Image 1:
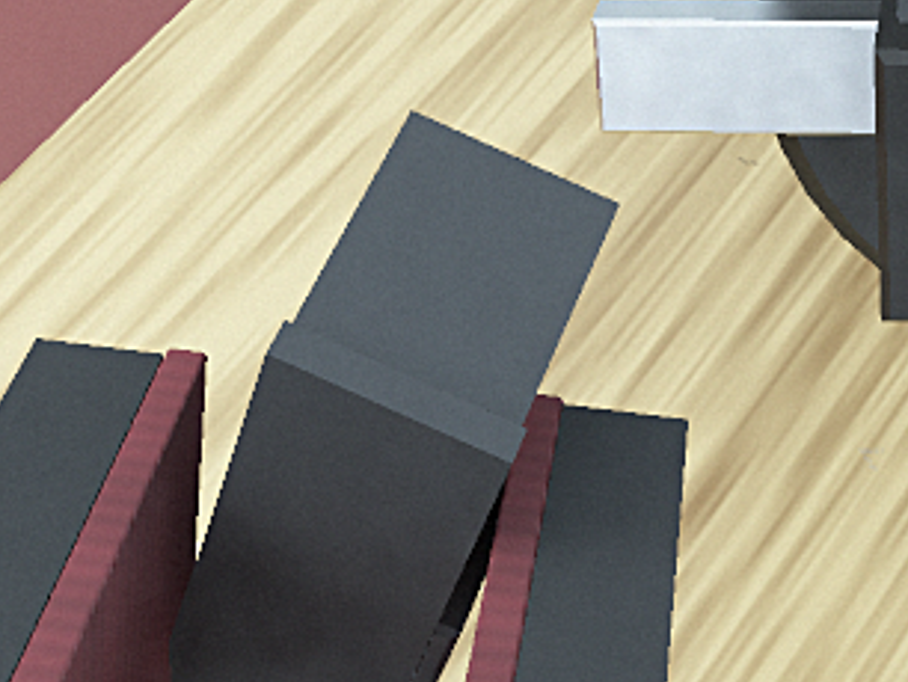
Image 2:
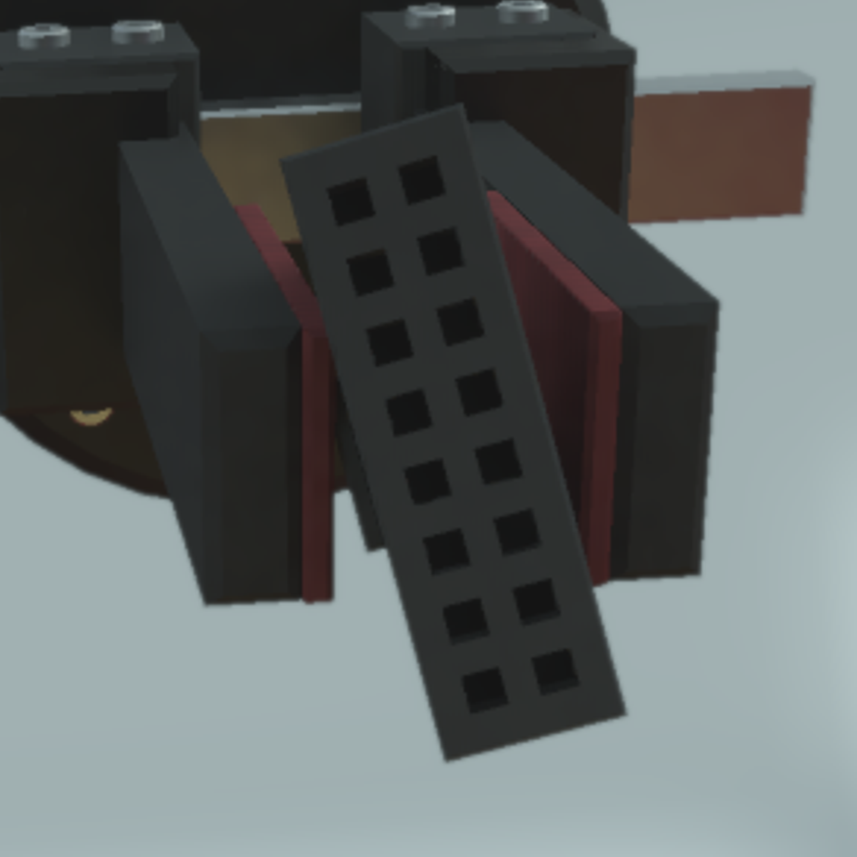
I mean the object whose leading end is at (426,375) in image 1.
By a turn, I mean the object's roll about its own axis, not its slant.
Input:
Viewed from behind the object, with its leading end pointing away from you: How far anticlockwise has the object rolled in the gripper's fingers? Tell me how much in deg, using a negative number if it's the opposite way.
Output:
-13

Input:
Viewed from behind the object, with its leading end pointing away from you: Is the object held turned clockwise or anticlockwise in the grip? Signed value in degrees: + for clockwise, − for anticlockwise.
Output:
13

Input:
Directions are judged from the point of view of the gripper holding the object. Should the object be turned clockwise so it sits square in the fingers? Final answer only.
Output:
no
